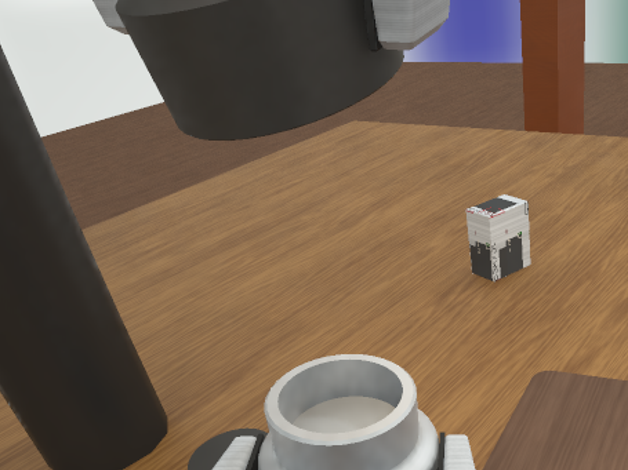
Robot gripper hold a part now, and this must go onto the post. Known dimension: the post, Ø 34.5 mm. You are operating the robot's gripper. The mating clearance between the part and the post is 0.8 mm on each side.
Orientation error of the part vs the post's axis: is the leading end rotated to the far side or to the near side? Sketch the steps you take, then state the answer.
If it were straight, the part would be seen about 79° from end-on
It's seen about 73° from end-on
Its tail end leans 79 - 73 = 6° to the near side, so its leading end points to the far side
So: far side
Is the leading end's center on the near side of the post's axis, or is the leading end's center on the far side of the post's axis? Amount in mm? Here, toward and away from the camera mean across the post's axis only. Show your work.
Leading end at [290, 84], post at [341, 393]
Gap along the axis ≈ 64.6 mm
Pushed straight on, it lands at [341, 394]
Its miss has a component of 0.9 px to the near side
Scale that way ≈ 2.56 px/mm
Offset = 0.9 / 2.56 = 0.4 mm
So: 0.4 mm to the near side
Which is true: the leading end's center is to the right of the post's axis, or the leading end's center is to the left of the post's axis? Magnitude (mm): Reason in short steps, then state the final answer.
Leading end at [290, 84], post at [341, 393]
Gap along the axis ≈ 64.6 mm
Pushed straight on, it lands at [341, 394]
Its miss has a component of 0.1 px right
Scale that way ≈ 4.45 px/mm
Offset = 0.1 / 4.45 = 0.0 mm
So: 0.0 mm
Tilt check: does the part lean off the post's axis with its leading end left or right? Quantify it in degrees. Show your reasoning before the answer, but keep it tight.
Leading end at [290, 84]
10 mm back along its center line: [265, 18]
If it were straight, that would be at [279, 14]
The difference has a component of 14.6 px left
At about 6.59 px/mm, that's 14.6 / 6.59 = 2.2 mm
Its tail end leans asin(2.2 / 10) = 13° that way, so its leading end points right
So: 13° right
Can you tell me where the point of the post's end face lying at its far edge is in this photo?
[334, 355]
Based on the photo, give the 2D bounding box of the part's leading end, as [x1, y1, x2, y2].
[177, 37, 404, 141]
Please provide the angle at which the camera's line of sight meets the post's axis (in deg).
54
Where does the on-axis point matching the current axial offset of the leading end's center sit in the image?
[290, 84]
